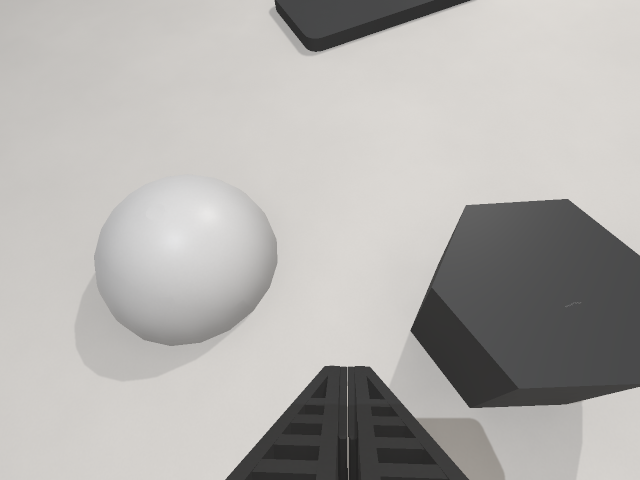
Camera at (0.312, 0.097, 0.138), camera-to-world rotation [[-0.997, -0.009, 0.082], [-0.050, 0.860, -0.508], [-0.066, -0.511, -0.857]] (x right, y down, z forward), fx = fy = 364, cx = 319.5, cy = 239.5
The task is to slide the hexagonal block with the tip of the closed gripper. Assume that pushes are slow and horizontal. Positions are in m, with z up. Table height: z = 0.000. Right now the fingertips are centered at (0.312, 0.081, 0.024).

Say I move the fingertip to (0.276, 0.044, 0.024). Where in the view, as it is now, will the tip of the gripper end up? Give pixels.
(457, 277)

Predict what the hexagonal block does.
It slides, and turns clockwise by about 25° (seen from above).
